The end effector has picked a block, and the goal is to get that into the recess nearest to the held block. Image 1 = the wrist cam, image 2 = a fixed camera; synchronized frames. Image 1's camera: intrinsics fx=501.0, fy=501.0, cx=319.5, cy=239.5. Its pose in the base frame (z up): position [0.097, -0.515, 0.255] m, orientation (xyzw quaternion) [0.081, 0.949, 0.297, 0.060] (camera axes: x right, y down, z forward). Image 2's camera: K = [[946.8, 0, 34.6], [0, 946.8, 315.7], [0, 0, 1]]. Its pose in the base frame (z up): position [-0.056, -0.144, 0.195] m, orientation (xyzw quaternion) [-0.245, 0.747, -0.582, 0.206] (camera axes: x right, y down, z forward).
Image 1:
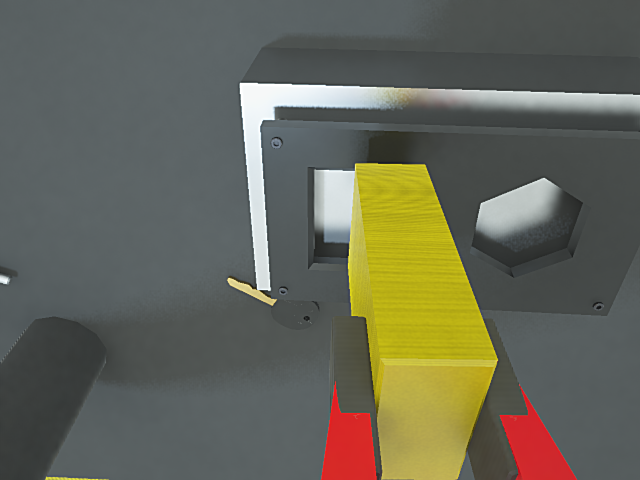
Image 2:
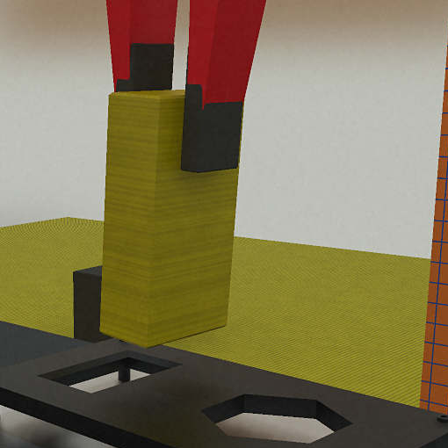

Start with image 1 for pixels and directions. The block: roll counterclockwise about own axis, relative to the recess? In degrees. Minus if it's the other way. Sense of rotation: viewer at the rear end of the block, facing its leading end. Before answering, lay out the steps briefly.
Across its leading end, its midline runs from (353, 216) to (413, 217)
Matched to the recess, that would run from (353, 217) to (413, 217)
So it's rolled about 1° clockwise
Final answer: -1
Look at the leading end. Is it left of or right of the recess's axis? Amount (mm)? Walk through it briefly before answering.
Leading end at (383, 217), recess at (343, 223)
Gap along the axis ≈ 14.4 mm
Pushed straight in, it lands at (382, 195)
Its miss has a component of 38.6 px right
Scale that way ≈ 2.72 px/mm
Offset = 38.6 / 2.72 = 14.2 mm
Final answer: 14.2 mm right
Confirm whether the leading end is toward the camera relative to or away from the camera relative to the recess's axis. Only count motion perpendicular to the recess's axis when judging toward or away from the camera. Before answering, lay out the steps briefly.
Image 1: leading end at (383, 217), recess at (343, 223)
Image 2: leading end at (164, 330), recess at (110, 369)
Let g be the gap along the axis, d the offset away from image 1's camera, and s the offset to the right in image 1
s ≈ 14.2 mm
In image 1 it looks -2.7 mm out along the axis: 0.55 g + 0.83 d - 0.06 s = -2.7
In image 2 it looks 13.7 mm out along the axis: 0.96 g - 0.22 d - 0.19 s = 13.7
Solving: g = 14.4 mm, d = -11.8 mm
Final answer: Toward
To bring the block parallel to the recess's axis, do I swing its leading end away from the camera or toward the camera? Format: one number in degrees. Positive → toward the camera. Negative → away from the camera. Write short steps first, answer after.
Leading end at (383, 217)
50 mm back along its center line: (403, 323)
If it were straight, that would be at (391, 322)
The difference has a component of 1.5 px away from the camera
At about 2.82 px/mm, that's 1.5 / 2.82 = 0.5 mm
Its rear end leans asin(0.5 / 50) = 1° that way, so its leading end points toward the camera
Final answer: -1
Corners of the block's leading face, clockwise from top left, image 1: (357, 164), (421, 165), (406, 263), (350, 262)
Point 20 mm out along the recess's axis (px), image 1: (342, 255)
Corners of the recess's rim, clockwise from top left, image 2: (44, 375), (128, 351), (175, 364), (91, 390)
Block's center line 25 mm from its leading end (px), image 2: (168, 260)
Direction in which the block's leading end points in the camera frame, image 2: [-0.02, 0.96, 0.29]
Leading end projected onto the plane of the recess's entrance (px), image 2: (163, 370)
